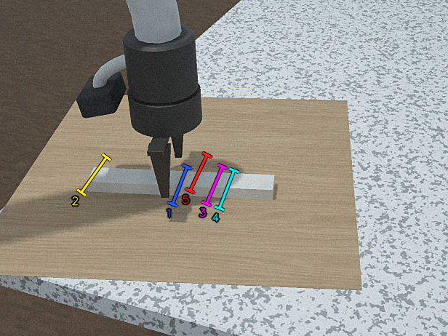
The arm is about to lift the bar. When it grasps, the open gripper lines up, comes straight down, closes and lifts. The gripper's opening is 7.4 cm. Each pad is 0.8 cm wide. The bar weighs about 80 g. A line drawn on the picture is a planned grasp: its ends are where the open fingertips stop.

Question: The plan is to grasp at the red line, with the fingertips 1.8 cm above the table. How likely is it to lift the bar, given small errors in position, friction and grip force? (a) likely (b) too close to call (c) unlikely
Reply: c
